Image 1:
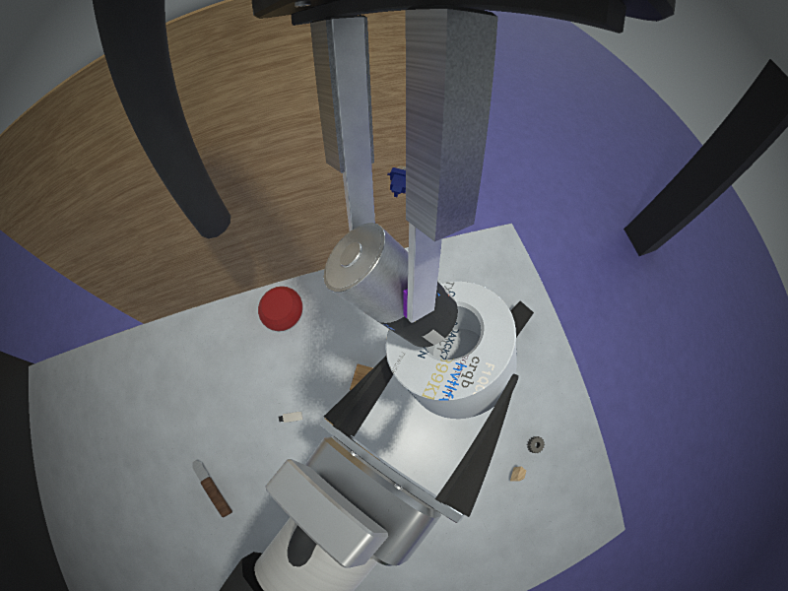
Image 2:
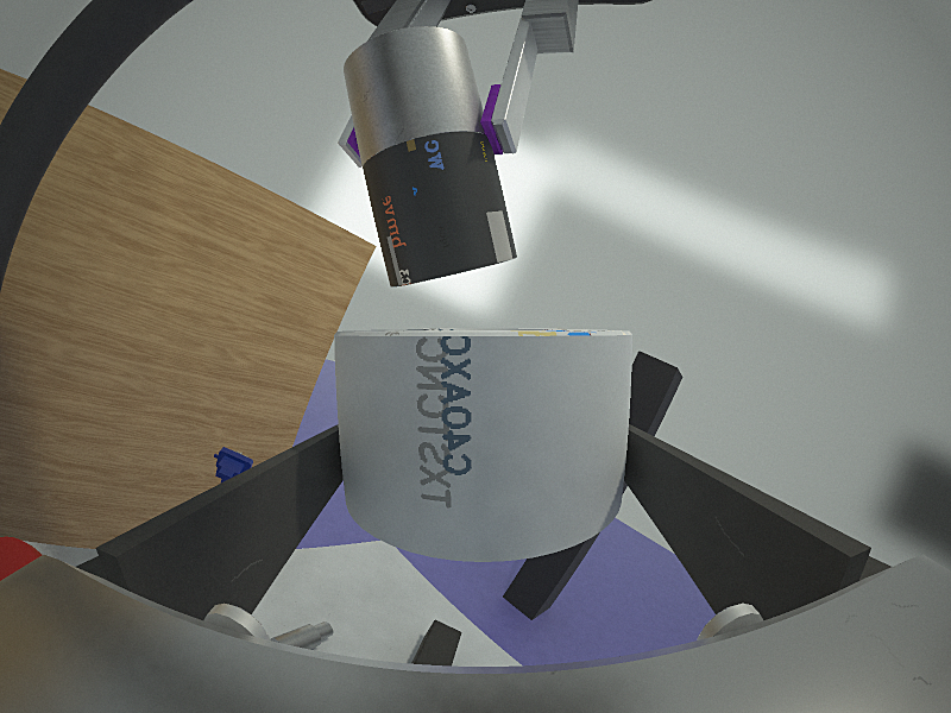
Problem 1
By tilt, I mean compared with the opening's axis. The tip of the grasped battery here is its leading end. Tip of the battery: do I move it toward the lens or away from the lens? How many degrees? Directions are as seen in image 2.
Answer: Toward the lens, 10.5°
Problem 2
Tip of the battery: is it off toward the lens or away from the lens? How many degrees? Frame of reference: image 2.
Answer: Away from the lens, 10.5°
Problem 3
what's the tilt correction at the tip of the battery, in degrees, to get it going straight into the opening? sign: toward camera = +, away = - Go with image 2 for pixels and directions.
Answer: +10.5°
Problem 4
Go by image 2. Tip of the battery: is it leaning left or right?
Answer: Right.
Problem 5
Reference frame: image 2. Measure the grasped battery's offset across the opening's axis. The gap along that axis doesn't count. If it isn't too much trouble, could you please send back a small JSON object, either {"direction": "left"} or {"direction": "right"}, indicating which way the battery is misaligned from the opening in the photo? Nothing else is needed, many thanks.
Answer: {"direction": "left"}
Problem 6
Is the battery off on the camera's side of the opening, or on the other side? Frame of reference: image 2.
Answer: the camera's side
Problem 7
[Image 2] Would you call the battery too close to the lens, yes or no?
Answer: Yes
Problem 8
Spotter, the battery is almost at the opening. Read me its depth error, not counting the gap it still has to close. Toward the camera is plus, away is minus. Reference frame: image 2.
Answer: +3.7 mm
